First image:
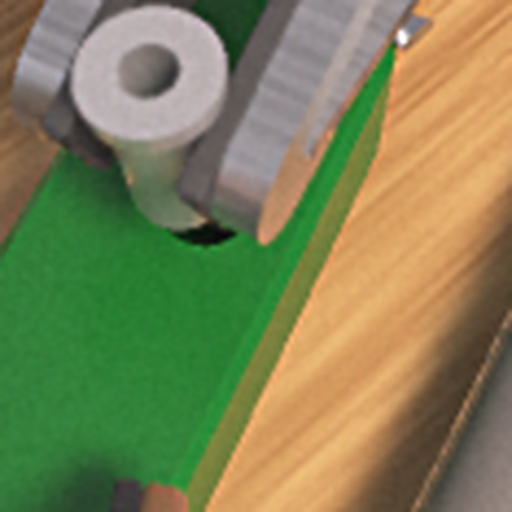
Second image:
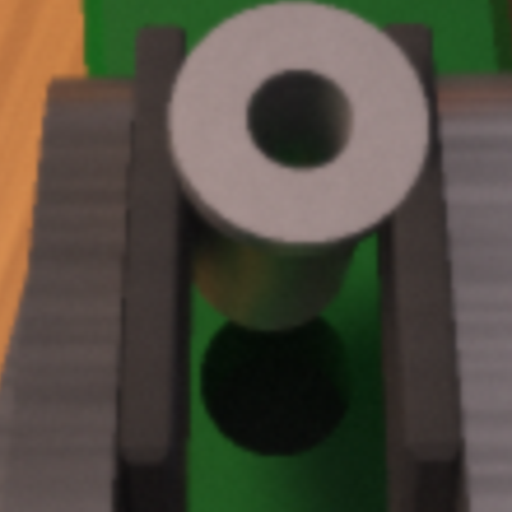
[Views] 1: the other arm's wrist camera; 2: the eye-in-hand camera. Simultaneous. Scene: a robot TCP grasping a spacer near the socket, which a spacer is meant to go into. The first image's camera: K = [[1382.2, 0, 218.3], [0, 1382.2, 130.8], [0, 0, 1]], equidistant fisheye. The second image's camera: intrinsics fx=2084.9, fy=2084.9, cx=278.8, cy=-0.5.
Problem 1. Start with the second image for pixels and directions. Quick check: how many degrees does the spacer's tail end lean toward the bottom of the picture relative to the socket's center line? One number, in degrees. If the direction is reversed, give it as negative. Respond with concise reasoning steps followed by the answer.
Tip at [268, 250]
10 mm back along its center line: [284, 186]
If it were straight, that would be at [267, 204]
The difference has a component of 19.1 px toward the top of the picture
At about 19.49 px/mm, that's 19.1 / 19.49 = 1.0 mm
Its tail end leans asin(1.0 / 10) = 6° that way, so its tip points toward the bottom of the picture
Answer: -6

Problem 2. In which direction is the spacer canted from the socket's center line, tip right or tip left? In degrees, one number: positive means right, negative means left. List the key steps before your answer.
Tip at [268, 250]
10 mm back along its center line: [284, 186]
If it were straight, that would be at [267, 204]
The difference has a component of 16.6 px right
At about 20.05 px/mm, that's 16.6 / 20.05 = 0.8 mm
Its tail end leans asin(0.8 / 10) = 5° that way, so its tip points left
Answer: -5

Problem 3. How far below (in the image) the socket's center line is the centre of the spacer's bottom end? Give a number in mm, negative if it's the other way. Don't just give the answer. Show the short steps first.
Tip at [268, 250], socket at [276, 378]
Gap along the axis ≈ 11.9 mm
Pushed straight in, it lands at [269, 296]
Its miss has a component of 82.6 px toward the top of the picture
Scale that way ≈ 16.8 px/mm
Offset = 82.6 / 16.8 = 4.9 mm
Answer: -4.9
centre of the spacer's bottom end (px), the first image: [181, 183]
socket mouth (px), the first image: [205, 204]
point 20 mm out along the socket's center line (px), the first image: [204, 90]
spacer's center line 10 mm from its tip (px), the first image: [164, 128]
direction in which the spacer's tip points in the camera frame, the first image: [0.11, 0.49, 0.86]
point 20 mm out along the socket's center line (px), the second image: [275, 310]
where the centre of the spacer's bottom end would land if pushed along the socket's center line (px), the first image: [183, 245]

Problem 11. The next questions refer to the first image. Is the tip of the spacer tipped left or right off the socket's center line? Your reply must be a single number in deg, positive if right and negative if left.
7

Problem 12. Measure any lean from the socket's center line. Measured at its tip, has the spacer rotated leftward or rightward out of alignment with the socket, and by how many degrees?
Rightward, 7°
